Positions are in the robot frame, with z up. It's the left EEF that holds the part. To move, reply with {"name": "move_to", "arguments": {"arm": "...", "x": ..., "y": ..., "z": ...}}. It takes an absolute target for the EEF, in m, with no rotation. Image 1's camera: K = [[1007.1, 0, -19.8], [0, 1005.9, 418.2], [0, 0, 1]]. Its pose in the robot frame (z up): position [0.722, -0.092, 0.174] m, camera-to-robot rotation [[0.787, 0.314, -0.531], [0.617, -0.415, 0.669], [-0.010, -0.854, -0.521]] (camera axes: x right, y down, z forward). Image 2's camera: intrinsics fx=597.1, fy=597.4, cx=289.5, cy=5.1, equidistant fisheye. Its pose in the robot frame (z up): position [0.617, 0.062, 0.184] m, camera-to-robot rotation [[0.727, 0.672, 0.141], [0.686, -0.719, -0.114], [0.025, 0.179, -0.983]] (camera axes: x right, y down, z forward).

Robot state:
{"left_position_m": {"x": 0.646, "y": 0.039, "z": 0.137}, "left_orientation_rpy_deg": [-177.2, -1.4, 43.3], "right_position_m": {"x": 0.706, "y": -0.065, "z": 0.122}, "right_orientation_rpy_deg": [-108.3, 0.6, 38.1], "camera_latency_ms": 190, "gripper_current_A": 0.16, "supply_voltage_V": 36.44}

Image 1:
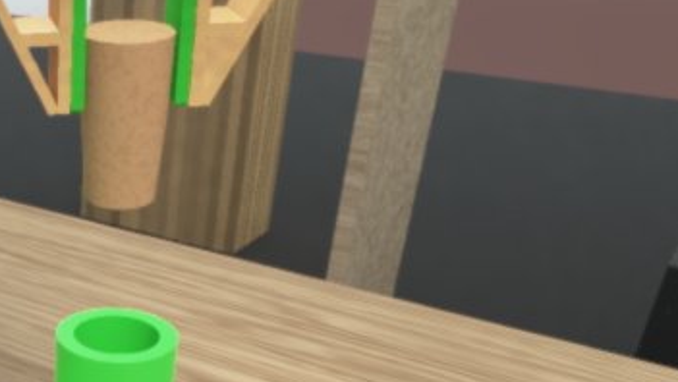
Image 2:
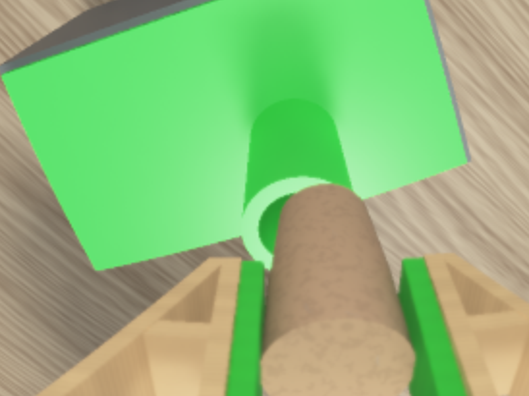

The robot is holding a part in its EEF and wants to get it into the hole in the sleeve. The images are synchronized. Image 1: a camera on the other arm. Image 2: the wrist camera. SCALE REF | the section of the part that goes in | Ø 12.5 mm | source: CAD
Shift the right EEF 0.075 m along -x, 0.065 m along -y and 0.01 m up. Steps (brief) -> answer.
Now at {"x": 0.706, "y": -0.065, "z": 0.122}
Move by {"x": -0.075, "y": -0.065, "z": 0.010}
x: 0.706 - 0.075 = 0.631
y: -0.065 - 0.065 = -0.130
z: 0.122 + 0.010 = 0.132
Answer: {"name": "move_to", "arguments": {"arm": "right", "x": 0.631, "y": -0.130, "z": 0.132}}
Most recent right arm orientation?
[-108.3, 0.6, 38.1]
